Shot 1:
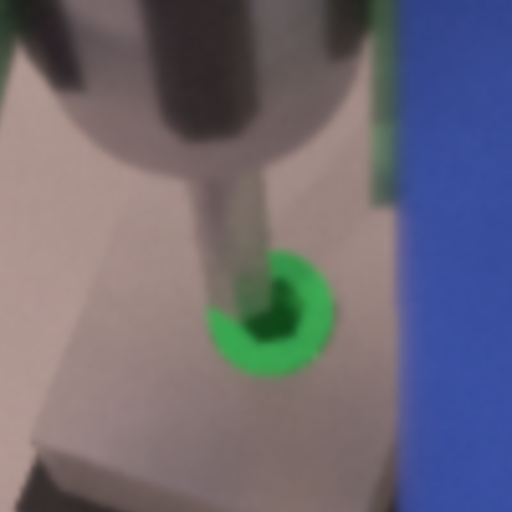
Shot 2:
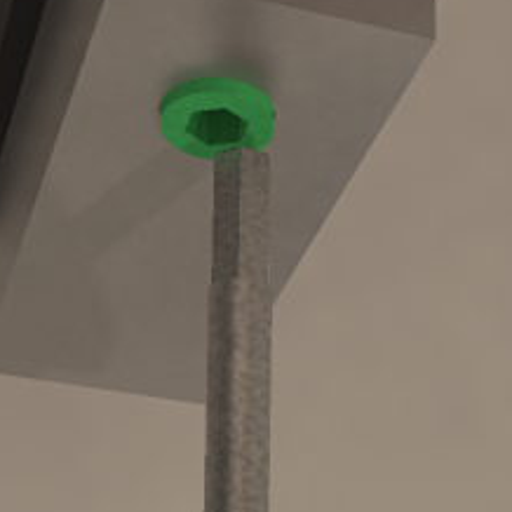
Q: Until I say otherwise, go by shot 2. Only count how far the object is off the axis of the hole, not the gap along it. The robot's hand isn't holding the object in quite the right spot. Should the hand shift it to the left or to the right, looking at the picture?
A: It should shift it to the left.

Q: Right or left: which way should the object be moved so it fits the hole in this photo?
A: left

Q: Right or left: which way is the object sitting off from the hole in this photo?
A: right

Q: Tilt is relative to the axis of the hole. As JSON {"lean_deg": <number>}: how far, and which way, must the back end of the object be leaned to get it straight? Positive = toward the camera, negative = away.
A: {"lean_deg": 3}

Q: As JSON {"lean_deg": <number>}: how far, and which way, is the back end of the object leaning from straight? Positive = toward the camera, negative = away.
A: {"lean_deg": -3}

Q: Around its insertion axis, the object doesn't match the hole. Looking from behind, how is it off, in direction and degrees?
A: Counter-clockwise by 19°

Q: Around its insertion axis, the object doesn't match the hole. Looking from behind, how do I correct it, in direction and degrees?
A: Clockwise by 19°

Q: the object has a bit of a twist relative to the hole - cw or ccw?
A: ccw
